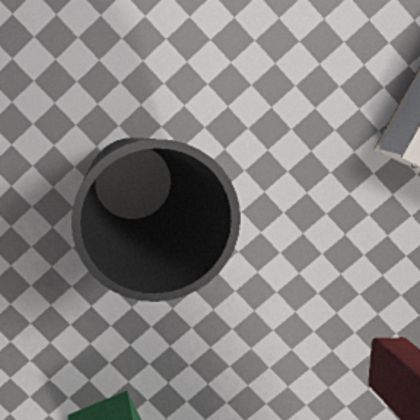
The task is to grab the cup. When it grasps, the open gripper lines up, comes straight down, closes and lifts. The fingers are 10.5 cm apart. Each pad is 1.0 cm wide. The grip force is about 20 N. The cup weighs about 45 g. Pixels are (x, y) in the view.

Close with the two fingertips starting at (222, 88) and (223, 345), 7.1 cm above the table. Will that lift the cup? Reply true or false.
false
